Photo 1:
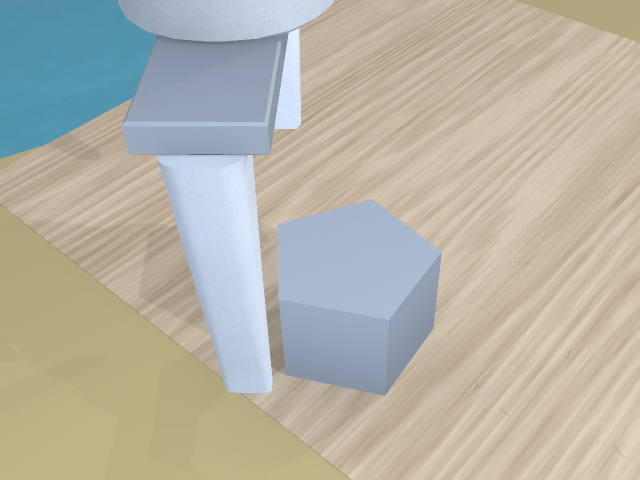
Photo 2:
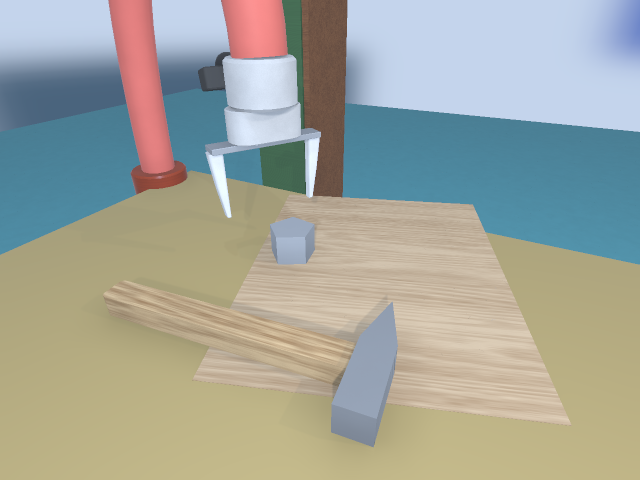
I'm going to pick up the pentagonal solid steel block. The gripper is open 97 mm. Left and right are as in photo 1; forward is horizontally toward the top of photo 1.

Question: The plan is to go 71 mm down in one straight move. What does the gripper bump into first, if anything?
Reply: The table
